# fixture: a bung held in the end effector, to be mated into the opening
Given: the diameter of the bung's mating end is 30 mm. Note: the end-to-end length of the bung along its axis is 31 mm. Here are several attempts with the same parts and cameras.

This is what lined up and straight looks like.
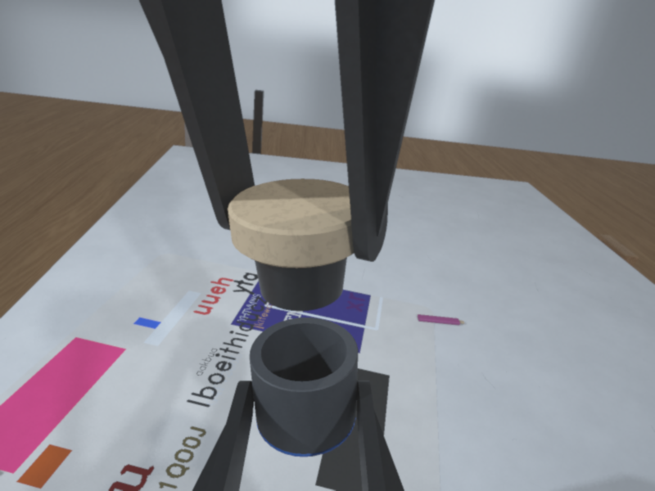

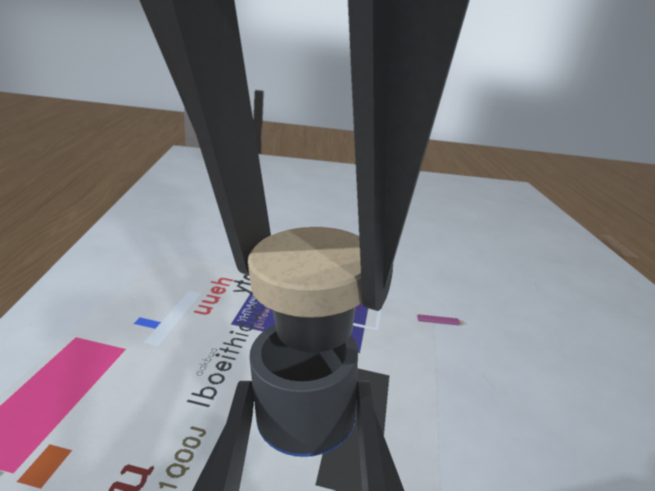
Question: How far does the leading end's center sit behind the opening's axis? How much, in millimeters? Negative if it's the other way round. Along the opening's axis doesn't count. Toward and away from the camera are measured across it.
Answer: 3.9
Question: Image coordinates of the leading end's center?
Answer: [314, 326]
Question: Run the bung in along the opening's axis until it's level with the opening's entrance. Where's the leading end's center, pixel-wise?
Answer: [315, 342]

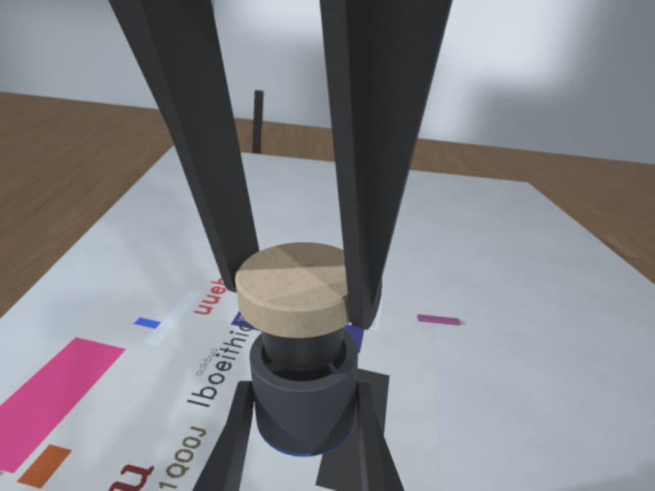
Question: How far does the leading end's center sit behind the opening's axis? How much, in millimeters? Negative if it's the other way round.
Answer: 0.0
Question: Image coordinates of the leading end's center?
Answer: [303, 343]
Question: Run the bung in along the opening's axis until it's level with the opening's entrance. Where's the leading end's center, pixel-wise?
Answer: [303, 350]

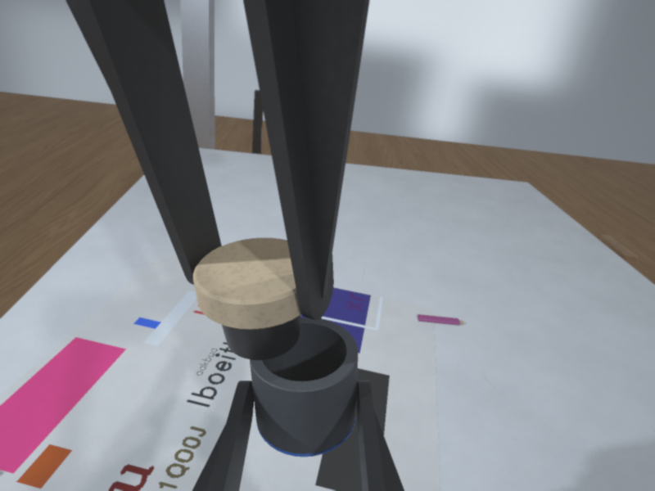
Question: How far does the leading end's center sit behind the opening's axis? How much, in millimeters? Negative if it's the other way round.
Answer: 10.0
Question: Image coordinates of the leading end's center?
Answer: [263, 334]
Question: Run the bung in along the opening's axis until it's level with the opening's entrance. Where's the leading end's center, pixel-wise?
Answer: [263, 335]

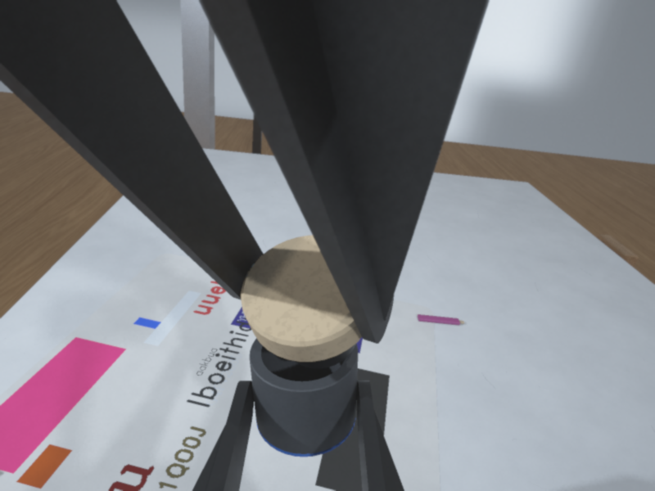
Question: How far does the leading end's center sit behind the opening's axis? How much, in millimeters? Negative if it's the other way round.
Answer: 2.6
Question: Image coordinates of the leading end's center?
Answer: [320, 333]
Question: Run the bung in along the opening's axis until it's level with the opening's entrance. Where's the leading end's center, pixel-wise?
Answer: [320, 344]

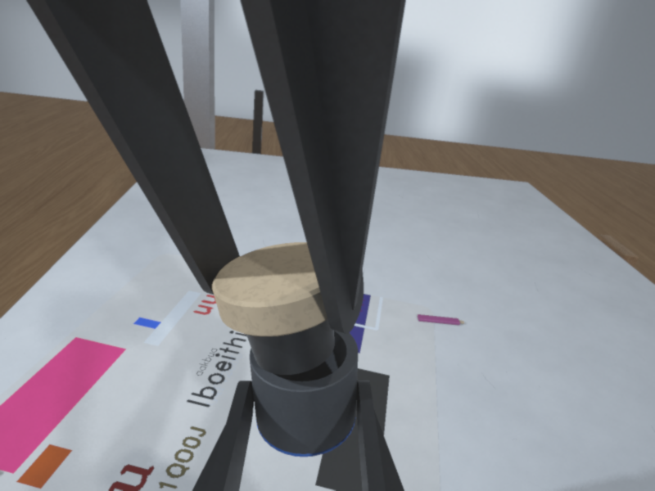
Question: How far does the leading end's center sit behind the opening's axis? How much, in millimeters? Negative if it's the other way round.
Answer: -5.9
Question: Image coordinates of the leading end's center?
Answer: [294, 347]
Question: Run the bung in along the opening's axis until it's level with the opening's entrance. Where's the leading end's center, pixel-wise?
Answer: [295, 361]

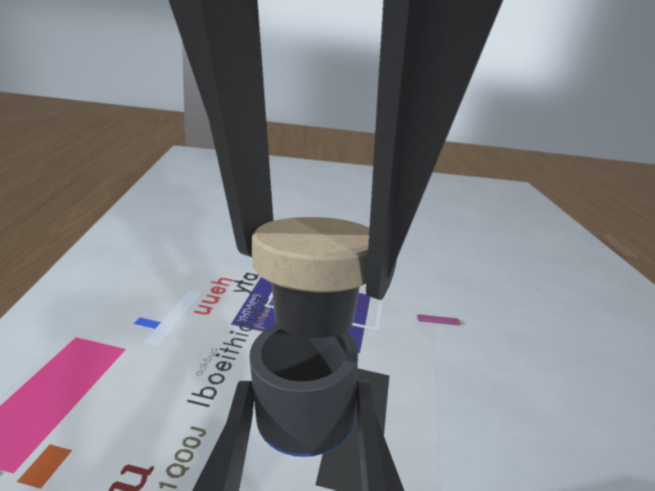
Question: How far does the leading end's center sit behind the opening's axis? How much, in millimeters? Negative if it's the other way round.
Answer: 0.7
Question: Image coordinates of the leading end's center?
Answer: [314, 317]
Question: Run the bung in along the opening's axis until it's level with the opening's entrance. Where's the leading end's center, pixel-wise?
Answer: [314, 348]
